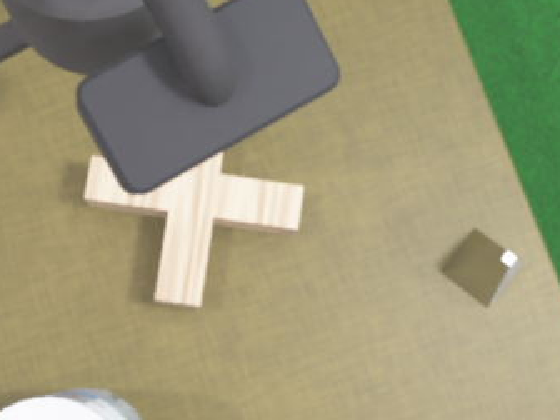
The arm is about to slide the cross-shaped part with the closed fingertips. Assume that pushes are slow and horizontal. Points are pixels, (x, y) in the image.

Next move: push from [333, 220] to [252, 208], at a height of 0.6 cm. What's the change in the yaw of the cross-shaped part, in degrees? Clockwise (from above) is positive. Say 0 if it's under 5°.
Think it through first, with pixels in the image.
In the image, it goes mostly left.
The center of mass is at [194, 196].
The push's line passes through the center of mass.
Pushing left, through the center of mass, slides it with almost no turn.
Answer: 0
